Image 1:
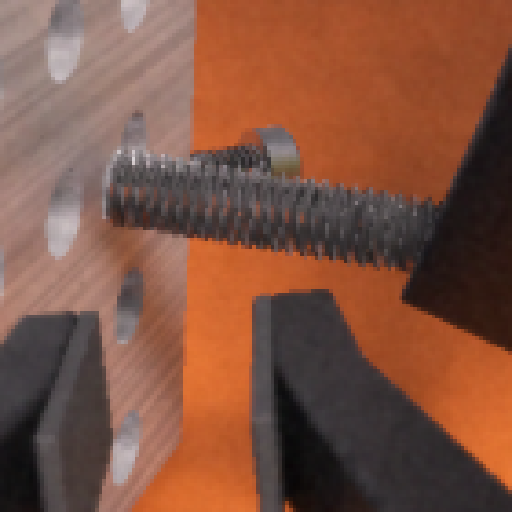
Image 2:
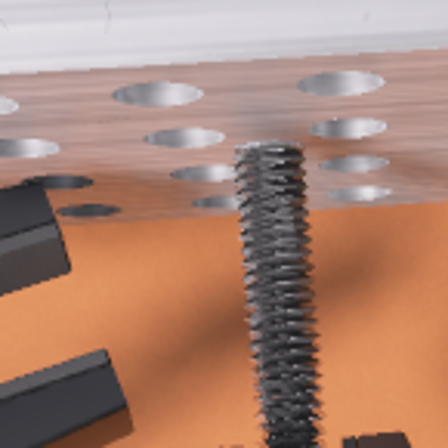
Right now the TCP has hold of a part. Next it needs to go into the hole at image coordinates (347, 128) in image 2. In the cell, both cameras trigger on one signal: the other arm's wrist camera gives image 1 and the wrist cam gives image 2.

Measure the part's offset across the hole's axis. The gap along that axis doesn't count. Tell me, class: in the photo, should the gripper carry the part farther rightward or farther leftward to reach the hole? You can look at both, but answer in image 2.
It should carry it farther rightward.
